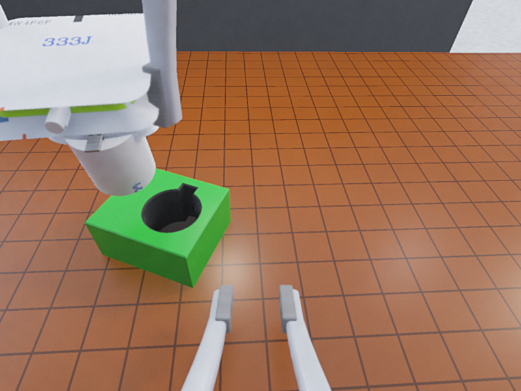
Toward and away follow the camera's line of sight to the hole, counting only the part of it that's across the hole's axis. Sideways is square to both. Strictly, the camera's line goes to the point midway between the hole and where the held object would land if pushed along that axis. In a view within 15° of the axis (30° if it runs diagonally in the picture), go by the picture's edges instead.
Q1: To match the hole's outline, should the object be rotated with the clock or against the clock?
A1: with
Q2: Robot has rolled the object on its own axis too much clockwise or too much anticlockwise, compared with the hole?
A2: anticlockwise
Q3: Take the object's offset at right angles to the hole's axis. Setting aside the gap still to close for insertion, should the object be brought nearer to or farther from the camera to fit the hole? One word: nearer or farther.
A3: nearer
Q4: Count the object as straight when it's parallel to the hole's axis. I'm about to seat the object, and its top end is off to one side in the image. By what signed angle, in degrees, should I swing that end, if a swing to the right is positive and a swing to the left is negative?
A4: 4°
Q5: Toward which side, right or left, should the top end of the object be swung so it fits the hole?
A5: right
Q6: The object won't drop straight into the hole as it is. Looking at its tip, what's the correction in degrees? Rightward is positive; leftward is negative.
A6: -4°
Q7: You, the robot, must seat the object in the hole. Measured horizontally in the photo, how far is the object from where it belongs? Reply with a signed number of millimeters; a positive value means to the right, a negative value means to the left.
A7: -17.1 mm
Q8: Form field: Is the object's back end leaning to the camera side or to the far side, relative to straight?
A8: The back end leans 9° to the camera side.
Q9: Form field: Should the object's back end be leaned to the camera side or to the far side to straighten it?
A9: The back end should be leaned 9° to the far side.
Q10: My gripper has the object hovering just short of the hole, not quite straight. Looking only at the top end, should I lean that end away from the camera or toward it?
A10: Away from the camera.
